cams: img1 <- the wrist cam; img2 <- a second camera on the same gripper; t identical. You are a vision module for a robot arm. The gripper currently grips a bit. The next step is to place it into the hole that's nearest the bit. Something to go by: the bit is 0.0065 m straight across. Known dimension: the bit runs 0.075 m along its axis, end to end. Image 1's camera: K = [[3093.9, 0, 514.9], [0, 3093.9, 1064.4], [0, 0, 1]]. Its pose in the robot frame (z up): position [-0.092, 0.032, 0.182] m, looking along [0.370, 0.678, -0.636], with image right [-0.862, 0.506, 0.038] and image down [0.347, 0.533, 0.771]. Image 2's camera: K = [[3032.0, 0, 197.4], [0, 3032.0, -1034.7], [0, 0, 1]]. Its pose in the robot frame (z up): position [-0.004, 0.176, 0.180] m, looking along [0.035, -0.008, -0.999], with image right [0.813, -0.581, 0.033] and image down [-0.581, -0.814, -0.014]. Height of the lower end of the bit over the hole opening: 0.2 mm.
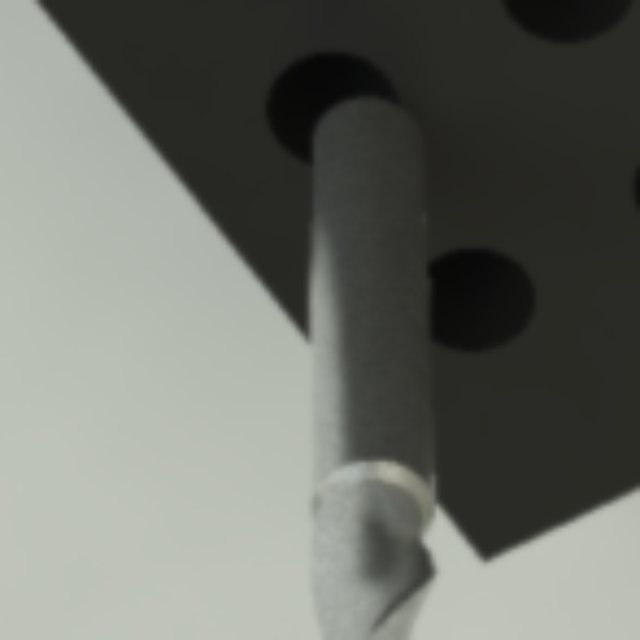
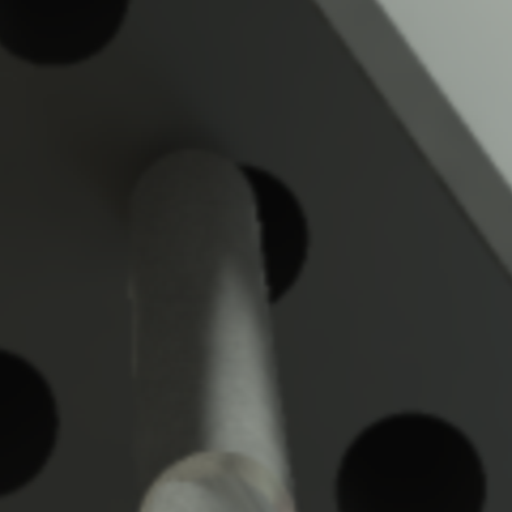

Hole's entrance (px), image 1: [333, 110]
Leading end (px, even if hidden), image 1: [368, 140]
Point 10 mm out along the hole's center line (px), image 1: [333, 212]
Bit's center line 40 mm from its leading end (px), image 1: [374, 598]
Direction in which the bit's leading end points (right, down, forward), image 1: [-0.04, -0.77, 0.64]
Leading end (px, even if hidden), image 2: [191, 207]
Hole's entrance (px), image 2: [232, 239]
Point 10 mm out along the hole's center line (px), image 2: [242, 323]
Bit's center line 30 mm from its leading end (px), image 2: [214, 492]
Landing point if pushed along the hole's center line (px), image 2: [191, 206]
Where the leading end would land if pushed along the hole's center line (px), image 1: [367, 138]
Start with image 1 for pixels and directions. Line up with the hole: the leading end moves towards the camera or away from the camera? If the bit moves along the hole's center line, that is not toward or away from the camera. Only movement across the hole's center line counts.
Towards
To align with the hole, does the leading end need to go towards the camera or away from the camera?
Towards
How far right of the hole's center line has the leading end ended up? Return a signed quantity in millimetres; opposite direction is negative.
2.0
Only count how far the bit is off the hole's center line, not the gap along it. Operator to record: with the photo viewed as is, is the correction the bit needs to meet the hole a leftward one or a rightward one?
Leftward
